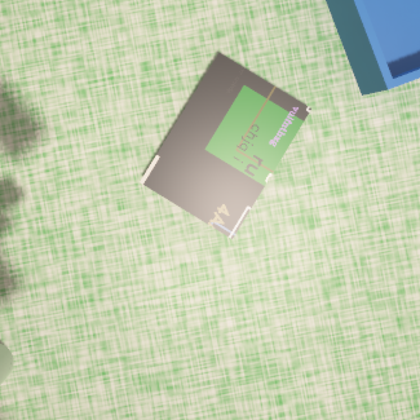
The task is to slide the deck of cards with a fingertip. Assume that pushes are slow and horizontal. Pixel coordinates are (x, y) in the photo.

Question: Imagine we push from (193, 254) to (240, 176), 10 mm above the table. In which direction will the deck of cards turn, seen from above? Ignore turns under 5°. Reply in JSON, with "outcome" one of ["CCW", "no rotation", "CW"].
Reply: {"outcome": "CCW"}

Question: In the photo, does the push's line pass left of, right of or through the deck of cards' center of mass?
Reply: Right of it

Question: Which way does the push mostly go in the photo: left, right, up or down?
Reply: up
